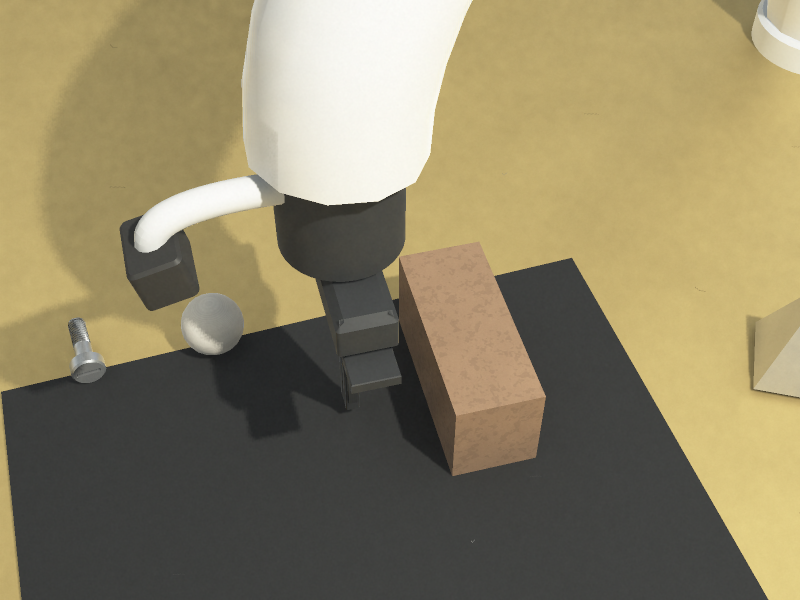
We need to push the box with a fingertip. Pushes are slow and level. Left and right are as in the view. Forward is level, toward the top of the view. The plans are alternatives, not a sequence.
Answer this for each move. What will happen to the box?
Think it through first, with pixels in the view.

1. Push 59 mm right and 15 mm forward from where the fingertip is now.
Center of mass: [466, 355]
Path: [350, 399] to [458, 376]
The line of the push goes through the center of mass.
That leaves almost no lever to turn it.
Answer: It slides along with almost no turn.

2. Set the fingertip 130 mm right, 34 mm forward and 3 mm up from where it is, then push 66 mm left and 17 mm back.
Center of mass: [466, 355]
Path: [584, 346] to [468, 370]
The line of the push goes through the center of mass.
That leaves almost no lever to turn it.
Answer: It slides along with almost no turn.
